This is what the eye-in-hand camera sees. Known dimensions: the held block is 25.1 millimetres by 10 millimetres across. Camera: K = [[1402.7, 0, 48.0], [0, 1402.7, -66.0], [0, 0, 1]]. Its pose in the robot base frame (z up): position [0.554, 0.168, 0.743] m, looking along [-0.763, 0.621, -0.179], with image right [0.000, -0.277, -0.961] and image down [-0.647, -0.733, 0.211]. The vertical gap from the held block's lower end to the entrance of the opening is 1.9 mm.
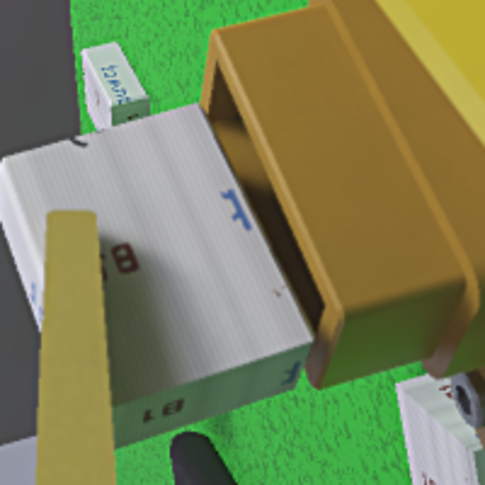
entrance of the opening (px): (260, 205)
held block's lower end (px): (250, 239)
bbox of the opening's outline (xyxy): [206, 59, 326, 360]
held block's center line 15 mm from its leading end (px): (98, 287)
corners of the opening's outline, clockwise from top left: (216, 59), (326, 305), (307, 360), (206, 123)
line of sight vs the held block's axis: 73°
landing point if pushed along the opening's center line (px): (270, 234)
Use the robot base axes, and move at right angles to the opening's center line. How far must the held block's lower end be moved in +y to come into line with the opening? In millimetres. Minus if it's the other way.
3
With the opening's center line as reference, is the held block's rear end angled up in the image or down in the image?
down
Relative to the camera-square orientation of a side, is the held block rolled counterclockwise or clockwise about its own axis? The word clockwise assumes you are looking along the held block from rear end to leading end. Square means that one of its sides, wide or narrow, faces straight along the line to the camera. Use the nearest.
counterclockwise
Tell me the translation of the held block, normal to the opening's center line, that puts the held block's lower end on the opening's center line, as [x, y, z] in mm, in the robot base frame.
[0.7, 2.7, 0.0]
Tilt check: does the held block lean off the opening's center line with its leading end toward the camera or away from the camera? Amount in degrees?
2° away
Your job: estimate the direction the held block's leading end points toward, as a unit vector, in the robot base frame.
[-0.02, 0.05, -1.00]
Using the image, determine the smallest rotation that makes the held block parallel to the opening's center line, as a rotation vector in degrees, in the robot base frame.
[-3, -1, 0]
